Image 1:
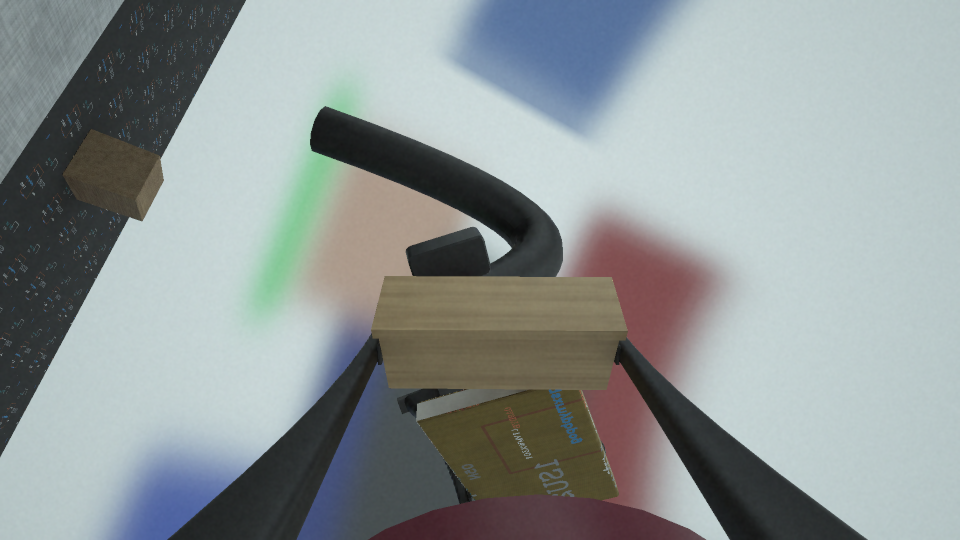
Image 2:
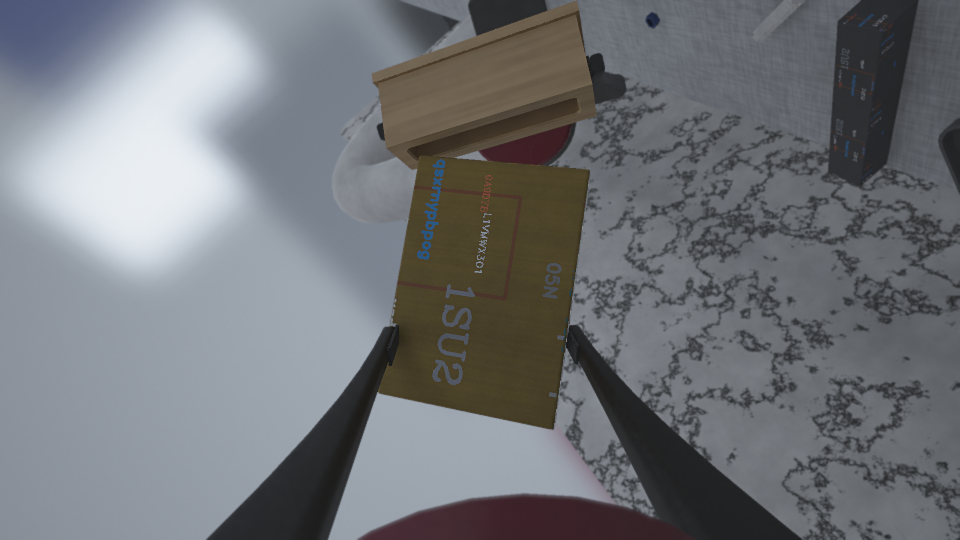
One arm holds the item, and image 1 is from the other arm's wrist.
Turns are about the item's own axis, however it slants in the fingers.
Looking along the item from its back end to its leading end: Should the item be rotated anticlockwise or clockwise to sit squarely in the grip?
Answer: clockwise
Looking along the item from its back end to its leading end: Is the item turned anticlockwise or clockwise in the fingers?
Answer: anticlockwise
